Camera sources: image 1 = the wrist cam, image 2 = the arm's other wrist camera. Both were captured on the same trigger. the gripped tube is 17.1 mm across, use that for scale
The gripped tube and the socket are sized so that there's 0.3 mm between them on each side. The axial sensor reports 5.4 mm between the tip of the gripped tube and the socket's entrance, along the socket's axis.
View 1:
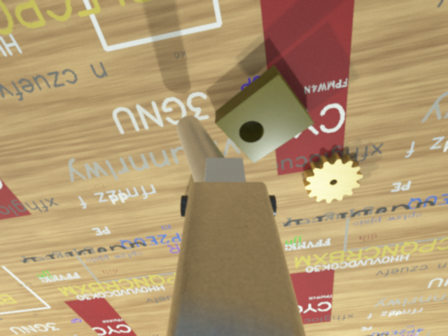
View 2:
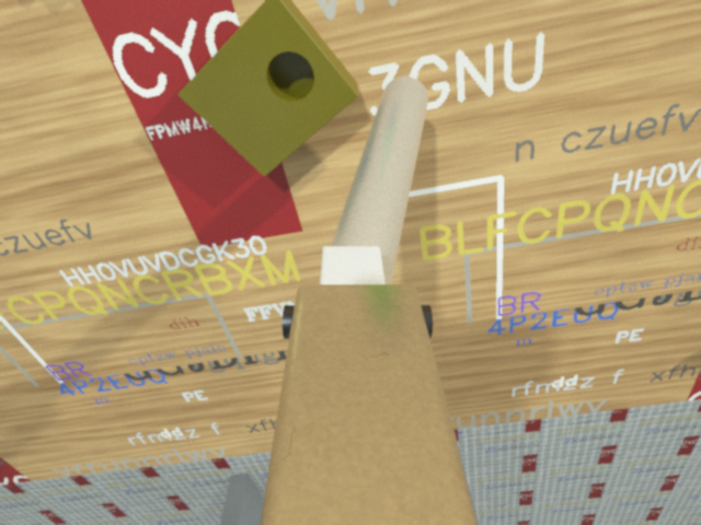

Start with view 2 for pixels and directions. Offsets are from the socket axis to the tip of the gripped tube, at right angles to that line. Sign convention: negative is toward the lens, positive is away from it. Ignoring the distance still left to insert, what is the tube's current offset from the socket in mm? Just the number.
8
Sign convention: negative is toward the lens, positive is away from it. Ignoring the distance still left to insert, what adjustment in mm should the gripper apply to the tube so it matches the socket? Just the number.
-8
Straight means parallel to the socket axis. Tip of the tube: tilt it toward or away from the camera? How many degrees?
Away, 12°
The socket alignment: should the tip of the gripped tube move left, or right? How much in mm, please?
42 mm left
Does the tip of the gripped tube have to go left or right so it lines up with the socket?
Left
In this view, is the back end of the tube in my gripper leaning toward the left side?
Yes
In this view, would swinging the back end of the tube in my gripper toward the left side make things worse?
Yes
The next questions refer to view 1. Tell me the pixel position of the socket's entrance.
(251, 132)
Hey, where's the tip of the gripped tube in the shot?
(189, 128)
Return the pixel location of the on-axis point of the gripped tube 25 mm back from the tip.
(195, 139)
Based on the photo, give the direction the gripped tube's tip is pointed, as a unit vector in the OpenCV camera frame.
[-0.25, -0.40, 0.88]
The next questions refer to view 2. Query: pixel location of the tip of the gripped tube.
(405, 98)
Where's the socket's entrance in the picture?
(290, 77)
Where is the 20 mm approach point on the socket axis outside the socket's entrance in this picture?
(284, 93)
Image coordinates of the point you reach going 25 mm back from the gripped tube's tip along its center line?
(394, 136)
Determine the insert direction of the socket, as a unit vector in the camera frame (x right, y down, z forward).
[-0.02, -0.60, 0.80]
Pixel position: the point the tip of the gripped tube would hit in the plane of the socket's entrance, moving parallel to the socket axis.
(403, 94)
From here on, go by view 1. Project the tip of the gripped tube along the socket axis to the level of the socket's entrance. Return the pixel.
(190, 124)
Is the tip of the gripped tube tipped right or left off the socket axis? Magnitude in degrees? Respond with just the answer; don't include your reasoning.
13° left
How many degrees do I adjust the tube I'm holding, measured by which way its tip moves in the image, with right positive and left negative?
13°
